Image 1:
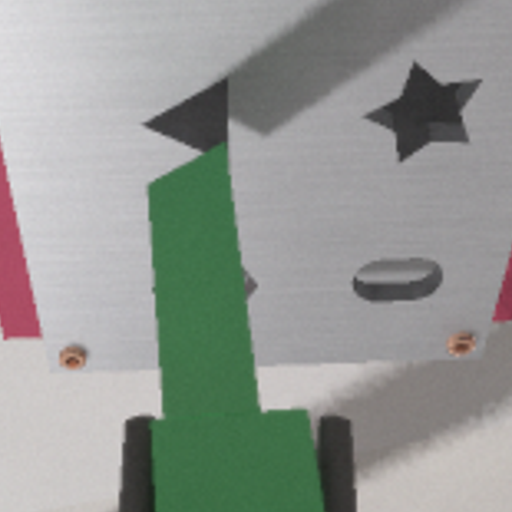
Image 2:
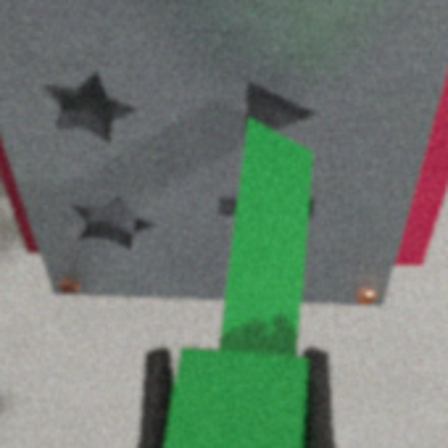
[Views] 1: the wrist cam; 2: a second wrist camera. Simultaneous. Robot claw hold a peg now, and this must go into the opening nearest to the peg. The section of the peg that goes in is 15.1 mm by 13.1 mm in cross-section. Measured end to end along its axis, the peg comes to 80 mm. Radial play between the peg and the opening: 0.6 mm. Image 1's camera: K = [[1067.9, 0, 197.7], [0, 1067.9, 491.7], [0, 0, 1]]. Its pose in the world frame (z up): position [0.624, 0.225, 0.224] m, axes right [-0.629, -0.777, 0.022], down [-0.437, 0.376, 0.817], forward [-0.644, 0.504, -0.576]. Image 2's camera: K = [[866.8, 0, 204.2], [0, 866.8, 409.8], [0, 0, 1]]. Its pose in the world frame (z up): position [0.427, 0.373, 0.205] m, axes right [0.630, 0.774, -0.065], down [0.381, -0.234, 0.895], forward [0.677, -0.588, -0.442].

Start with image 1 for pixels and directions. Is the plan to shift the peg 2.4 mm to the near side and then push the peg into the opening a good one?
No. Swing the peg's back end 2.9 deg left and 2.9 deg to the near side, pivoting on its tip. Then make that move, and slide it straight in.
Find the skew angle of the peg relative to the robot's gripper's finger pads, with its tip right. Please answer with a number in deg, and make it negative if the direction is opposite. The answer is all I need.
-5.5
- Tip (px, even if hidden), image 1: (199, 177)
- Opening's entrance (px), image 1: (199, 122)
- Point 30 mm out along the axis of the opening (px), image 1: (203, 244)
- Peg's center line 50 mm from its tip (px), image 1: (225, 422)
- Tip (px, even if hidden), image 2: (269, 145)
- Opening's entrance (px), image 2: (269, 113)
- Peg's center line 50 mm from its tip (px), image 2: (246, 354)
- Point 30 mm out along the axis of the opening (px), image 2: (264, 228)
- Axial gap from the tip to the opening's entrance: 11.3 mm
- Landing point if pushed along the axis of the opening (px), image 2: (271, 104)
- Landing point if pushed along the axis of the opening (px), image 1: (198, 134)
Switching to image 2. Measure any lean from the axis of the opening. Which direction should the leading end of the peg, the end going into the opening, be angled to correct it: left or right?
left
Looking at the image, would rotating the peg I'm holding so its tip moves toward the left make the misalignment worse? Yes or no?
No
